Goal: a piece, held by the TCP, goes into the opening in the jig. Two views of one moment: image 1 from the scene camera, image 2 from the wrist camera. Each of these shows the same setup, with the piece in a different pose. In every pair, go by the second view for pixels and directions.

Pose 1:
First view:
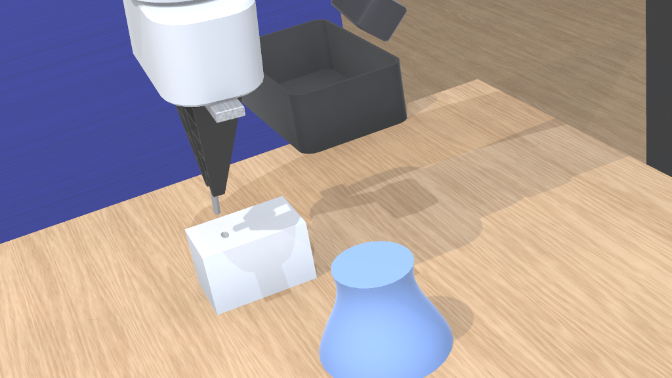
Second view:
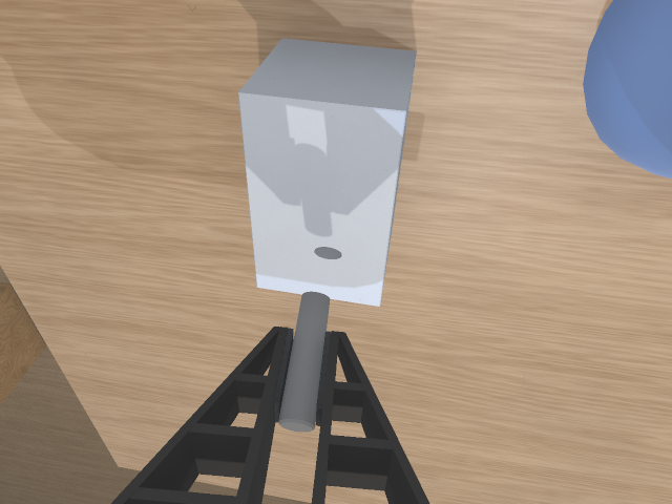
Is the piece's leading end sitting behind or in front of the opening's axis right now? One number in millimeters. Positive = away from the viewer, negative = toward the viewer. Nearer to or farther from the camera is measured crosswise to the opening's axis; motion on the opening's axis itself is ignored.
1.4
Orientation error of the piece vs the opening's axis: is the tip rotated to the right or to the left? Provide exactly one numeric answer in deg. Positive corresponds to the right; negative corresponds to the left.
-5
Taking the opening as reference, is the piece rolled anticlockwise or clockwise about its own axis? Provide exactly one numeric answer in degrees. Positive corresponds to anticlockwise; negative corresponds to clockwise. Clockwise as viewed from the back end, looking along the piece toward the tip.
-7
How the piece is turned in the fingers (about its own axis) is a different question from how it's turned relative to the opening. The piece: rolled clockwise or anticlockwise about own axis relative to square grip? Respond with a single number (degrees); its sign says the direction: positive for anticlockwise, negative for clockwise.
-7

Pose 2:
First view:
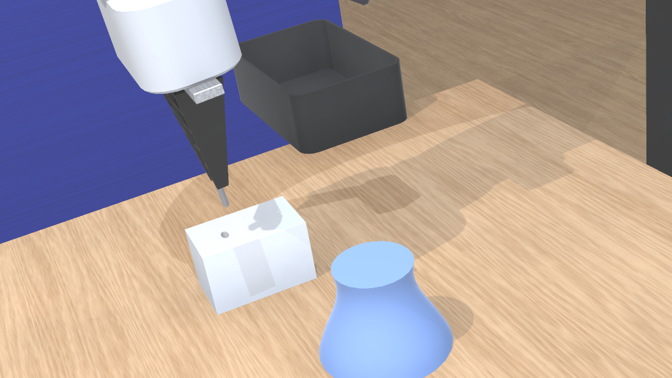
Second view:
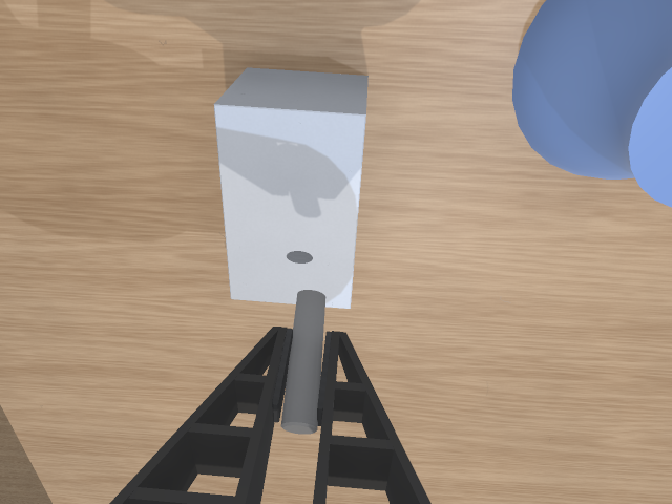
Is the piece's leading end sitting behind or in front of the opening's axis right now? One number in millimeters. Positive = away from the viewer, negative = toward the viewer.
-5.0
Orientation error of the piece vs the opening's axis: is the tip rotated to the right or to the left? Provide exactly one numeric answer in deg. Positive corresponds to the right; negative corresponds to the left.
-3
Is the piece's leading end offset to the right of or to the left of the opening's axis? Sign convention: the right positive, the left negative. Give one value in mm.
5.9
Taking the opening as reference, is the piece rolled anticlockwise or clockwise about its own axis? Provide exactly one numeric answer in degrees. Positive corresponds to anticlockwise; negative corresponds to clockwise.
-7
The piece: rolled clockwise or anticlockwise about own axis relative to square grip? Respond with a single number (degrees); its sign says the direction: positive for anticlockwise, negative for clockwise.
-8
